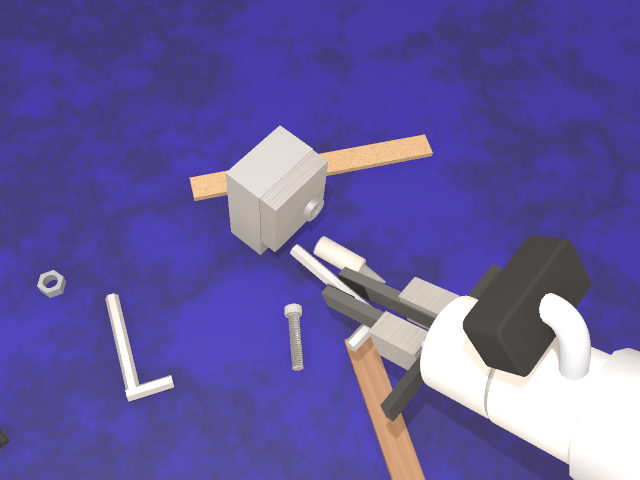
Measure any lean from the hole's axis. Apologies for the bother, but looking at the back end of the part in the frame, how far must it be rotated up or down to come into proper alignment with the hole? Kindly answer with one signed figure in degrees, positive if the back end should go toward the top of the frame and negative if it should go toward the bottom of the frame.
+2°
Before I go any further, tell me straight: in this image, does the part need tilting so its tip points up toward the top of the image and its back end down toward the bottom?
No
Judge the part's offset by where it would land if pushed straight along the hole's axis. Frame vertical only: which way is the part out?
Toward the bottom
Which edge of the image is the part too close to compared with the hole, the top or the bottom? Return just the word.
bottom
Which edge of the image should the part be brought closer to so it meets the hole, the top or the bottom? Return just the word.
top
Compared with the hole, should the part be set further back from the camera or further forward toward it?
Further back
